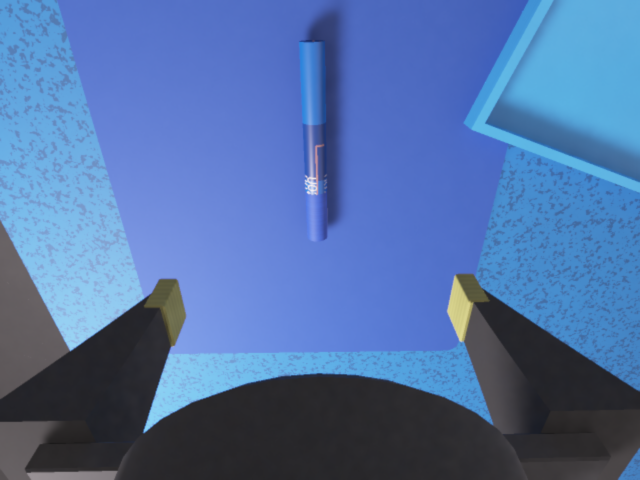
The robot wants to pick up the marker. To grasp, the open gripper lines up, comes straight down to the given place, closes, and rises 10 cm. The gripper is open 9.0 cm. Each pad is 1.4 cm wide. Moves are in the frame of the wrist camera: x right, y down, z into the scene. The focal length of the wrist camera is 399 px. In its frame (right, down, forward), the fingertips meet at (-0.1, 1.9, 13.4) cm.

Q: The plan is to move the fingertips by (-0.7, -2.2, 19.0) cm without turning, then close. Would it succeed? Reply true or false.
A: true

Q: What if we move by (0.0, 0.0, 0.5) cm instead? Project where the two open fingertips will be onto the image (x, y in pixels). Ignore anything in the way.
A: (187, 296) and (446, 291)

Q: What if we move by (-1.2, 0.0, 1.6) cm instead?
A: (165, 291) and (404, 287)

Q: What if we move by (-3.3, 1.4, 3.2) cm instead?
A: (130, 319) and (347, 315)

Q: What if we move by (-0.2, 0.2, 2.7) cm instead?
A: (201, 292) and (423, 288)
